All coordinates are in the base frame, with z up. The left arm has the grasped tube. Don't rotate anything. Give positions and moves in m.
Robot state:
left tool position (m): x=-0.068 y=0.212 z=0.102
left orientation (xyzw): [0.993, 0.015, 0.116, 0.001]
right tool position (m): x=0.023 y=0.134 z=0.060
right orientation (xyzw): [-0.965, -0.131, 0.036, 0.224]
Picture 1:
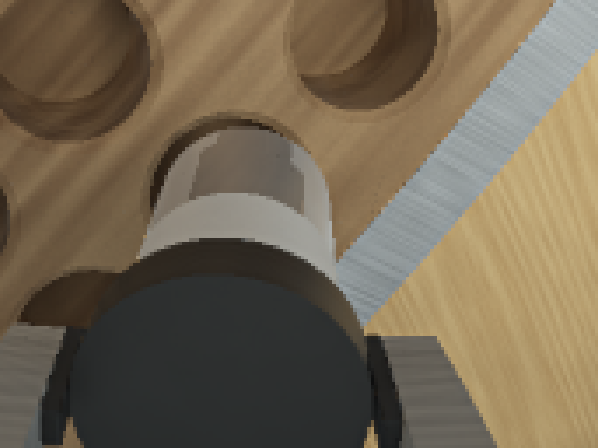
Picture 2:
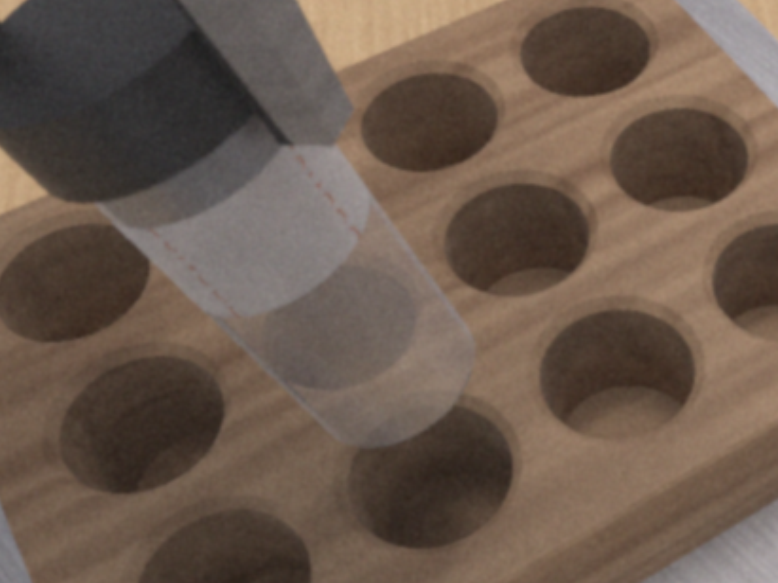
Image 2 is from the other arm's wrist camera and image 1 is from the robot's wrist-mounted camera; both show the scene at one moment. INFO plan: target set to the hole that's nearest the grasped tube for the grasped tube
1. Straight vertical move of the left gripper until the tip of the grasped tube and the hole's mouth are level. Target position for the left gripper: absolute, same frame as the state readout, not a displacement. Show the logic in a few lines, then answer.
Now at x=-0.068 y=0.212 z=0.102
Move by x=0.000 y=0.000 z=-0.019
x: -0.068 + 0.000 = -0.068
y: 0.212 + 0.000 = 0.212
z: 0.102 - 0.019 = 0.083
So: x=-0.068 y=0.212 z=0.083
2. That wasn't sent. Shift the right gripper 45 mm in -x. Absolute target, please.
x=-0.022 y=0.134 z=0.060
